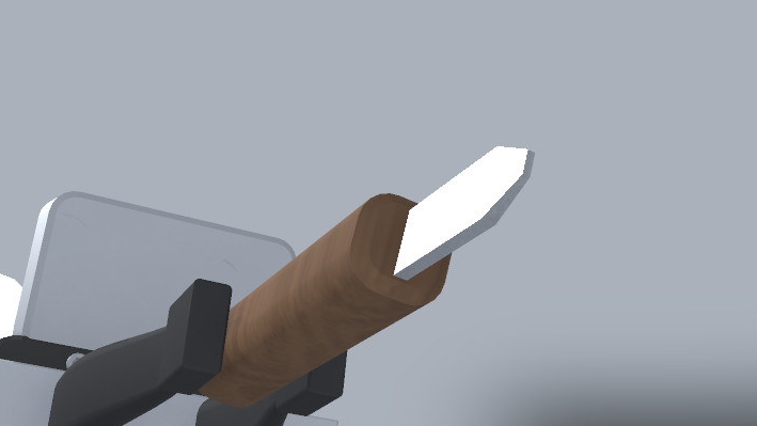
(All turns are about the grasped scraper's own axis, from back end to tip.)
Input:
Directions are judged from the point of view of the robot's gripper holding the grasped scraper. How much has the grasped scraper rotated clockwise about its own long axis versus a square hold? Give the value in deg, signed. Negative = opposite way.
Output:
-8
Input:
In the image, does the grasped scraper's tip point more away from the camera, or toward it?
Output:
toward
